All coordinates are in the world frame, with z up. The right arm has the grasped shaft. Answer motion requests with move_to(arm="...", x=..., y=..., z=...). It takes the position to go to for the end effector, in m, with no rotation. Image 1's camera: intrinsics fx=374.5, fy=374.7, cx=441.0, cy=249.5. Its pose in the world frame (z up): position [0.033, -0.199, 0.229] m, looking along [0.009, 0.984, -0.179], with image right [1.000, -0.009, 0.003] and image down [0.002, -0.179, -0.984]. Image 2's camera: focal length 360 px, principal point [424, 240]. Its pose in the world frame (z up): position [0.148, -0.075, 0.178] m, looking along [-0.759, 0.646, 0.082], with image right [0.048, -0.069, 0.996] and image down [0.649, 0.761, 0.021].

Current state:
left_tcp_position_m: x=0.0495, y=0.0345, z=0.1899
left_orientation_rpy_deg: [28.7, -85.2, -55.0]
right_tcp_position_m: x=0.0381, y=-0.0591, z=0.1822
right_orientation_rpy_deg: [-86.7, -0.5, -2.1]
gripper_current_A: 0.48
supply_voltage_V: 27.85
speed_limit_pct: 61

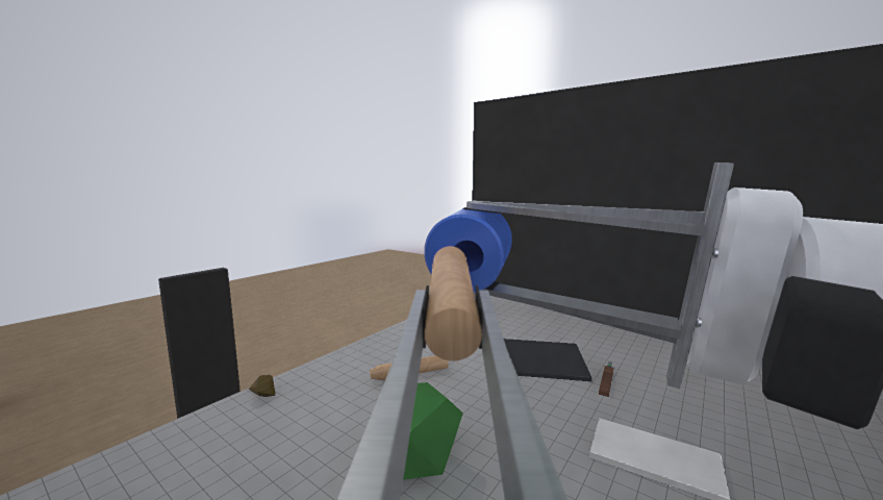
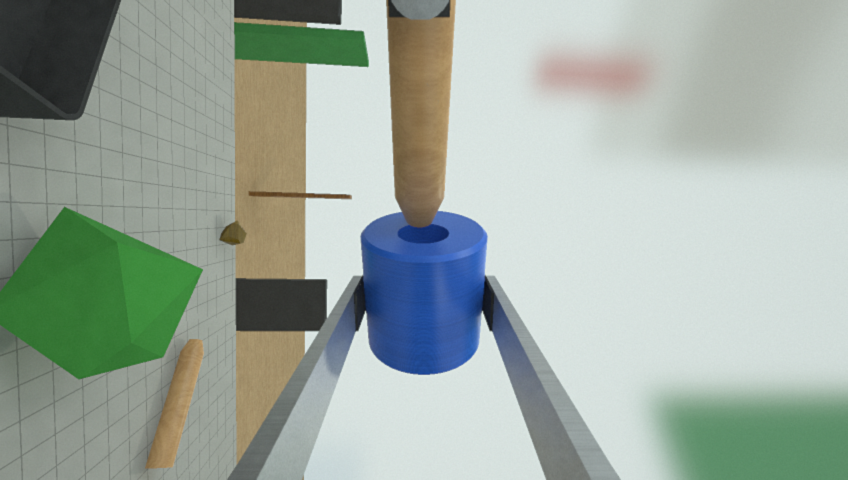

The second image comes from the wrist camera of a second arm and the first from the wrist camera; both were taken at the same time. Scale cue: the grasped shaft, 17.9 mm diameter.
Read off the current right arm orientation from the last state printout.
[-86.7, -0.5, -2.1]
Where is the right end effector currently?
x=0.0381, y=-0.0591, z=0.1822
